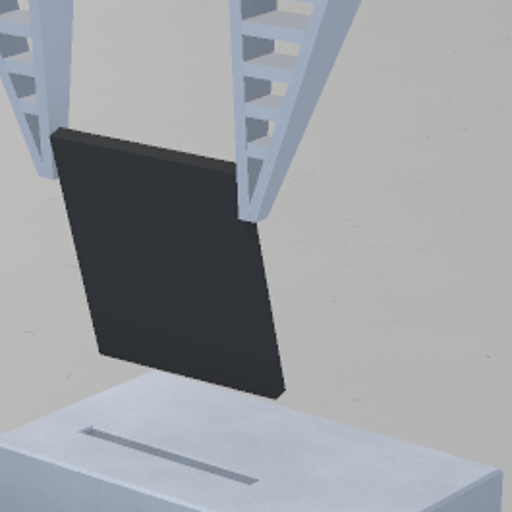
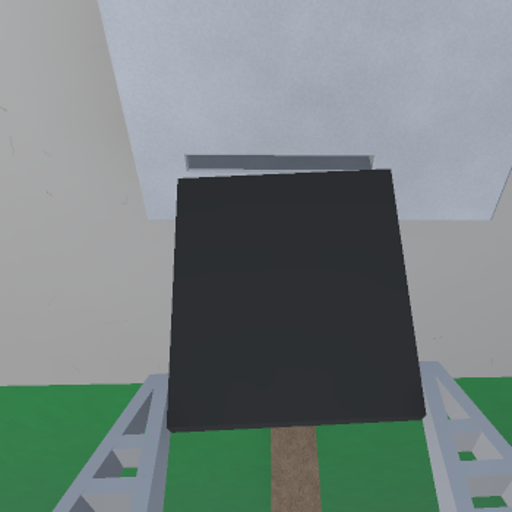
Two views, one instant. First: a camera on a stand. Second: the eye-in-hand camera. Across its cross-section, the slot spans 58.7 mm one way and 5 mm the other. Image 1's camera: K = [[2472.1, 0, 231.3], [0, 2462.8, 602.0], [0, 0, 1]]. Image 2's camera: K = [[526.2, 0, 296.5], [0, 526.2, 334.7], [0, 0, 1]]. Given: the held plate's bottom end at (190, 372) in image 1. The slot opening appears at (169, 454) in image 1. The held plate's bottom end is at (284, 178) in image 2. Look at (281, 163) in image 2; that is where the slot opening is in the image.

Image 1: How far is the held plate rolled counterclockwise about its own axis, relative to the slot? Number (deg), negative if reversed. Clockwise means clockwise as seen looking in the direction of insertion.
+3
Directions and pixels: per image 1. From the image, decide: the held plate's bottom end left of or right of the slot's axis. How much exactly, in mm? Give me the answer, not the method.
right, 6 mm
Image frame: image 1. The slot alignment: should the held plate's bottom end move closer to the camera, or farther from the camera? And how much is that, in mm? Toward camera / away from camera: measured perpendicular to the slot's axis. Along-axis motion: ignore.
closer, 7 mm
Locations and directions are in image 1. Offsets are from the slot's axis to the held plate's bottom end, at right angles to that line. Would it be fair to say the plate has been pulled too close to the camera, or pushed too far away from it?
pushed
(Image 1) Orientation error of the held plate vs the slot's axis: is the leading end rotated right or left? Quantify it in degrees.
right, 10 degrees
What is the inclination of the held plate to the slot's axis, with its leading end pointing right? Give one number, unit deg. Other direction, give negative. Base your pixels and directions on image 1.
+10
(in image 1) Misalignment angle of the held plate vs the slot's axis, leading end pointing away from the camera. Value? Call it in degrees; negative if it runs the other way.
+14
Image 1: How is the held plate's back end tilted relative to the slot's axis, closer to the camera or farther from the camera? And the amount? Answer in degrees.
closer, 14 degrees
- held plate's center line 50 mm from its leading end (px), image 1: (158, 214)
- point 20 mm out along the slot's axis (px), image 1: (169, 385)
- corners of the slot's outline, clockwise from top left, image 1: (81, 431), (92, 426), (261, 478), (249, 483)
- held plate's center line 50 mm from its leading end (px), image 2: (293, 346)
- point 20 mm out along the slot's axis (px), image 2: (283, 202)
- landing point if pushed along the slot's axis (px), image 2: (282, 137)
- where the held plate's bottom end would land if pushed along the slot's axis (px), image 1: (190, 445)
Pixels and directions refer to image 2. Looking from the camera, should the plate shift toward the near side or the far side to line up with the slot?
Far side
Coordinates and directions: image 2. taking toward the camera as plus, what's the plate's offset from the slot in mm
+9 mm
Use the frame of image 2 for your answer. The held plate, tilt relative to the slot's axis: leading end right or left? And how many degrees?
0 degrees
